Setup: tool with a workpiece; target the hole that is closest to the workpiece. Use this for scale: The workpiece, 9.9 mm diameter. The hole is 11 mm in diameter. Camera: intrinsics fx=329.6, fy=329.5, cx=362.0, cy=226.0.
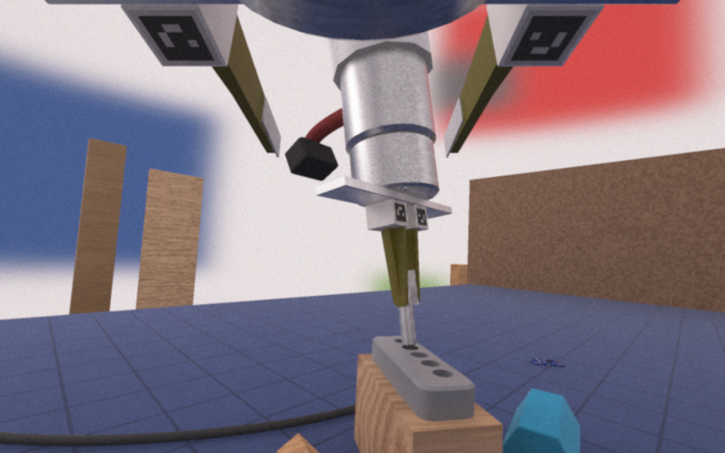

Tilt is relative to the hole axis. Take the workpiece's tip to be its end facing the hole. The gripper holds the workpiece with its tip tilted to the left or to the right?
The tip is tilted to the right.

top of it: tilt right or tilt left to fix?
right
